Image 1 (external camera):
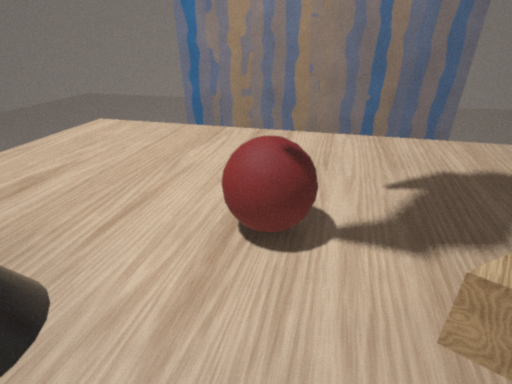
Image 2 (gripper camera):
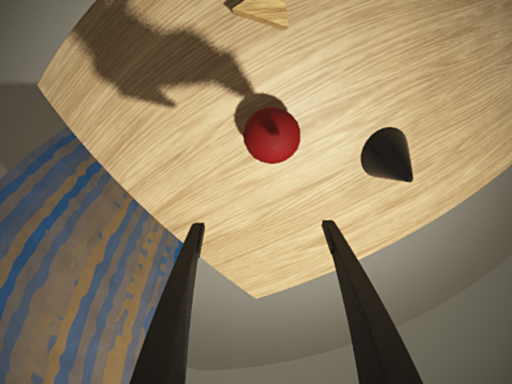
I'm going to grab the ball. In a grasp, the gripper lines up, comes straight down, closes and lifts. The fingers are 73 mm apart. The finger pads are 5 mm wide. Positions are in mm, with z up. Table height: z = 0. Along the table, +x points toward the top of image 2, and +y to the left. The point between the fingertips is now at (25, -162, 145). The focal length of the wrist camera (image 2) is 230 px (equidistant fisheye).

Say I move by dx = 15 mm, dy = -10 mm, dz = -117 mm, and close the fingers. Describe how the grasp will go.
It's held firmly, and lifts cleanly.

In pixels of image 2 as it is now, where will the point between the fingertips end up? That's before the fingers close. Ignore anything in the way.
(267, 131)

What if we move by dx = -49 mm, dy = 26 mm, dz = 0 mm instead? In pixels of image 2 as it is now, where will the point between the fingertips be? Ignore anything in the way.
(227, 271)

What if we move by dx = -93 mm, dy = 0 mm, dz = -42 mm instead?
(259, 261)

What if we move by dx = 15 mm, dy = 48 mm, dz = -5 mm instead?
(183, 200)

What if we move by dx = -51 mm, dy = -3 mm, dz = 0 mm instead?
(265, 271)

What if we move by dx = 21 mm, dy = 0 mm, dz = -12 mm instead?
(263, 184)

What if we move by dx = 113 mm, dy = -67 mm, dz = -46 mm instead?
(366, 36)

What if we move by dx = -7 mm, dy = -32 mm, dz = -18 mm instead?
(307, 211)

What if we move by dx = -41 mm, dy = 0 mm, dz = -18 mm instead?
(261, 246)
